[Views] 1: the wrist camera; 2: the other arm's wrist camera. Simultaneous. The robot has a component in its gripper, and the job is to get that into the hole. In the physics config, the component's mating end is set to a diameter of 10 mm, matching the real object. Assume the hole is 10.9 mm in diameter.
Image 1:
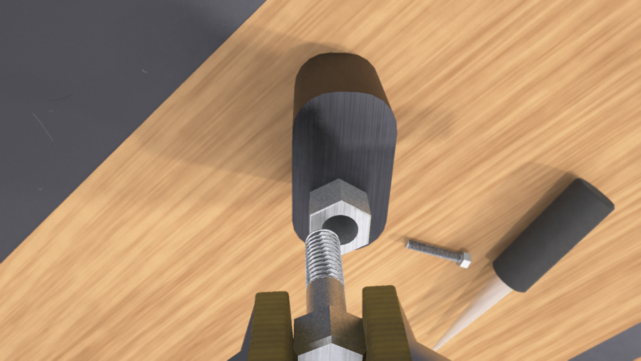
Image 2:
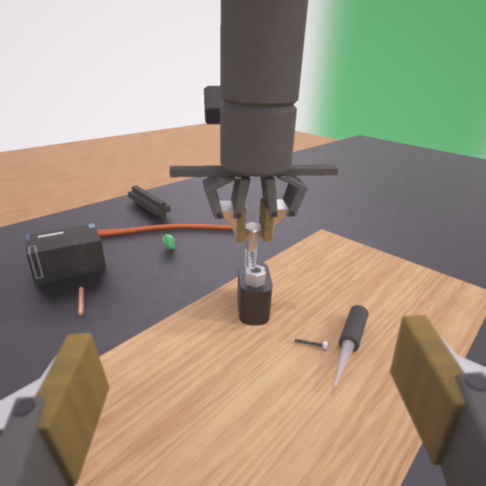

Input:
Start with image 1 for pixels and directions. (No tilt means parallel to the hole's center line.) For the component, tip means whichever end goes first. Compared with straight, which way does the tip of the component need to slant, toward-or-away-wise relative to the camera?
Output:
Away from the camera

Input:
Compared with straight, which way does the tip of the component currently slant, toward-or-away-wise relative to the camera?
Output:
Toward the camera

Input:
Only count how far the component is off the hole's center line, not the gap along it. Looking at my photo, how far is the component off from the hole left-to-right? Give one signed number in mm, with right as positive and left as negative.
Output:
-5 mm

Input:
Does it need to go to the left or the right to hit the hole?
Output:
right

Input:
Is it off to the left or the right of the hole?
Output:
left
